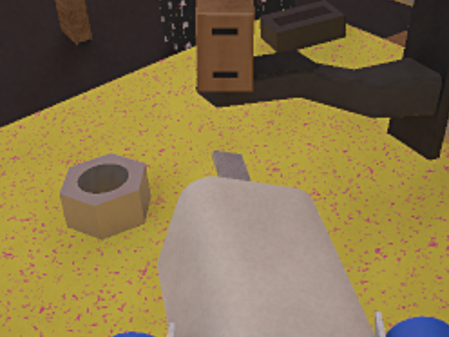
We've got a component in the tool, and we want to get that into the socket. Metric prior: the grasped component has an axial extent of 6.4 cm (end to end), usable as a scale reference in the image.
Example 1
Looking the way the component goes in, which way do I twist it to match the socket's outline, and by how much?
Counterclockwise, 17°
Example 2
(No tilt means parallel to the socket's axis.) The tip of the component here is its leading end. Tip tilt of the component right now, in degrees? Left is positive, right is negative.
+11°
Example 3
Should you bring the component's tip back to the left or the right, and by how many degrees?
The right, 11°
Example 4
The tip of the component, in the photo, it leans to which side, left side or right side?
left
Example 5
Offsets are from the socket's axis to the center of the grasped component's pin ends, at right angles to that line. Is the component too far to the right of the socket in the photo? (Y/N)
N
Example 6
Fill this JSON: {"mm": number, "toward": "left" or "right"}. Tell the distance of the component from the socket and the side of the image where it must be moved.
{"mm": 1, "toward": "right"}
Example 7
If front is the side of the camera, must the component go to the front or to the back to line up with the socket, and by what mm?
To the front, 4 mm.
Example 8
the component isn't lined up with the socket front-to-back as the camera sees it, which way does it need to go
forward, toward the camera
